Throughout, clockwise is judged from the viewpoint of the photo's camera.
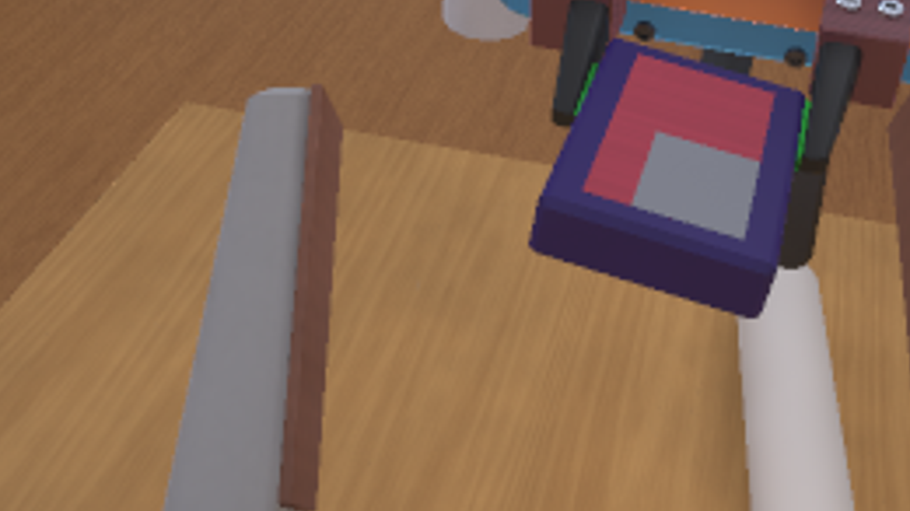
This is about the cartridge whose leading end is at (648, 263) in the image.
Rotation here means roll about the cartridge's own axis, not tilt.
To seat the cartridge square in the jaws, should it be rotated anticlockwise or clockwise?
Anticlockwise
